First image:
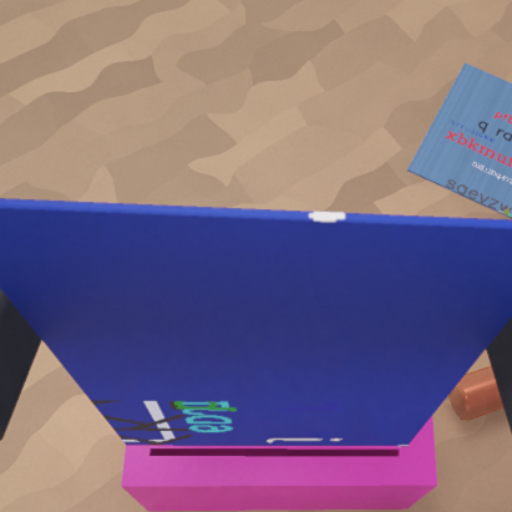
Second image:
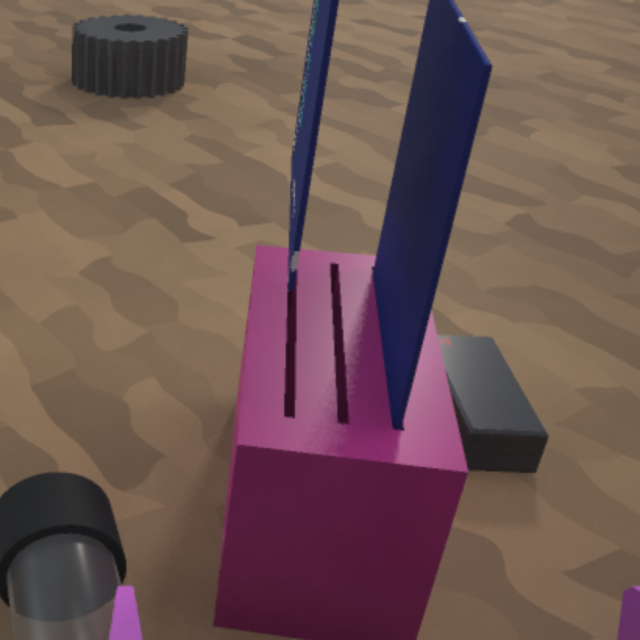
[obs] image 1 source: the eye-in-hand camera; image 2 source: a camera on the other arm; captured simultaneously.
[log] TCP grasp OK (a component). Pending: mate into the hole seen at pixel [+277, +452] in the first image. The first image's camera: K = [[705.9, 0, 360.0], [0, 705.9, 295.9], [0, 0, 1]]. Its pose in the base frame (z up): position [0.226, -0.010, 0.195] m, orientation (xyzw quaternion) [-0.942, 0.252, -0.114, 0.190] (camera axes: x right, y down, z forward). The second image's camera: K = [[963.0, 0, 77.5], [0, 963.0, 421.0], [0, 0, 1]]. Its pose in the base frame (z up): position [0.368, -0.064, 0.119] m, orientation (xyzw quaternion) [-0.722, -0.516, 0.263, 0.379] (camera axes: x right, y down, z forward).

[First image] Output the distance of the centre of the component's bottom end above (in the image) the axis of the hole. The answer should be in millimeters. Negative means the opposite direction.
-2.6
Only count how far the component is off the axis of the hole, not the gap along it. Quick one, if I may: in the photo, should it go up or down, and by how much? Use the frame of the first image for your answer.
Up, 2.6 mm
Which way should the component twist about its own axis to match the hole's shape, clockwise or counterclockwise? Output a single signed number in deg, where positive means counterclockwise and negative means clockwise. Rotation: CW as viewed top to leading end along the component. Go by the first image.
0
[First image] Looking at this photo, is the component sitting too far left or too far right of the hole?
It's sitting too far left.
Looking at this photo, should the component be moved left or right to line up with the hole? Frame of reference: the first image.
It should be moved right.
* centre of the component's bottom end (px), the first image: (270, 443)
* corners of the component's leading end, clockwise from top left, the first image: (134, 441), (400, 442), (400, 446), (134, 445)
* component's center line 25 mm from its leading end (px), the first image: (270, 408)
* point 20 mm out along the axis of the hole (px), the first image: (278, 430)
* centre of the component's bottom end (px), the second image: (292, 214)
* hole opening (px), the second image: (291, 327)
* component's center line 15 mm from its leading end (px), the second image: (306, 121)
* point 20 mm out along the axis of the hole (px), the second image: (308, 218)
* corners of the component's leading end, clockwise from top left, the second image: (291, 159), (296, 160), (293, 286), (287, 285)
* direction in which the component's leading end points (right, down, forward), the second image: [-0.01, 0.82, 0.58]
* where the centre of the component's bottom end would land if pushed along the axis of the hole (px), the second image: (276, 322)
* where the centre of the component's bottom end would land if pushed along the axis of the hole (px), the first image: (269, 464)
